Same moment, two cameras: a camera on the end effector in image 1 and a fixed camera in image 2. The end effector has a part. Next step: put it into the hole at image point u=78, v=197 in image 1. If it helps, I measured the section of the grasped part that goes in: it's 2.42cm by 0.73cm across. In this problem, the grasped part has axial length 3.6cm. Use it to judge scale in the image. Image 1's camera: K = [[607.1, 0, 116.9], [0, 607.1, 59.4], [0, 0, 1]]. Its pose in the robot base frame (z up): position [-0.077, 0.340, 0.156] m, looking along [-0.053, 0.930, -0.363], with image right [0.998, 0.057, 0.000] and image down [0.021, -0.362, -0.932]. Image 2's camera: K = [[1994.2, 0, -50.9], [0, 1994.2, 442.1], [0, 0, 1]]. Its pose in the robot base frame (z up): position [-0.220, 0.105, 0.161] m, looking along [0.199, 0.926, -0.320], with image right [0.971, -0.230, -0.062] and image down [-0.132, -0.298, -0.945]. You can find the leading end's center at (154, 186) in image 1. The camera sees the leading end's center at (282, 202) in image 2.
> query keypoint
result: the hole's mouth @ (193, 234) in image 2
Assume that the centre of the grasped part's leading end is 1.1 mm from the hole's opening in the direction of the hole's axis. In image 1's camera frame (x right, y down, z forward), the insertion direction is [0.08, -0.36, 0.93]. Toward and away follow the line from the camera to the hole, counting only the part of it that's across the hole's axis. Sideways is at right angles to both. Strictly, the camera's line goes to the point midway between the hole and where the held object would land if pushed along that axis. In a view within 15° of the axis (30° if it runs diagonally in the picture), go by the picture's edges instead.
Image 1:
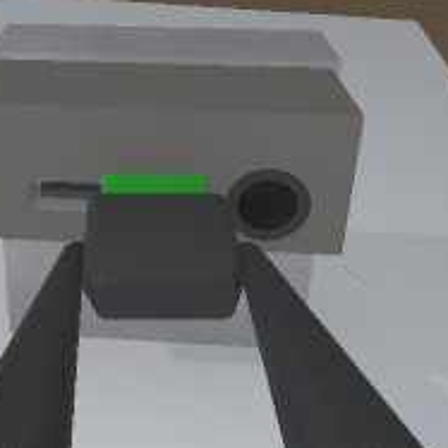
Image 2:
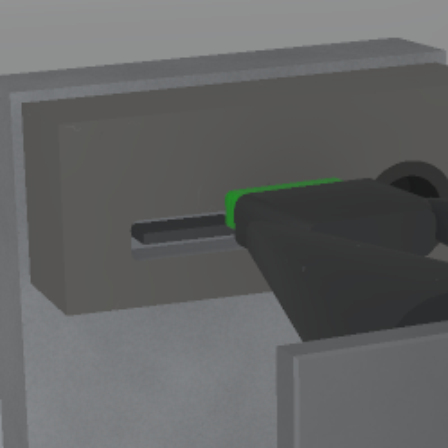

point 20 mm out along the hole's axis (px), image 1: (65, 252)
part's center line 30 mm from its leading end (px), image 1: (163, 276)
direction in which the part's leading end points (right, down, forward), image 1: [0.00, -0.37, 0.93]
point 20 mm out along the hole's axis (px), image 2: (228, 257)
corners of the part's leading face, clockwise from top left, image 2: (224, 190), (339, 176), (339, 213), (225, 228)
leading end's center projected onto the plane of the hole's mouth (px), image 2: (280, 201)
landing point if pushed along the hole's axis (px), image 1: (154, 183)

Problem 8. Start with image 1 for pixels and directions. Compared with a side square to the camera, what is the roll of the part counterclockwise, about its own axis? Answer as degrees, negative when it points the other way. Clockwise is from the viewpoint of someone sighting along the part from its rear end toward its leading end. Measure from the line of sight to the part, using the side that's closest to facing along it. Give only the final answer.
-6

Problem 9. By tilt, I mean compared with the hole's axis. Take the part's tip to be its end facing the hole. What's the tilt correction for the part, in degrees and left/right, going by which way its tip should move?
4° right

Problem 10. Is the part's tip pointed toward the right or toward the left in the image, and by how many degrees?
Toward the left, 4°

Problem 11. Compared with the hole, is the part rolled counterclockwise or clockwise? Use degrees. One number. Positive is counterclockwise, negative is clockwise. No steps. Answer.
0

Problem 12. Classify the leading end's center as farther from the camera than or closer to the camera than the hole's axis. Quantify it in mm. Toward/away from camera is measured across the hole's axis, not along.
closer, 7 mm
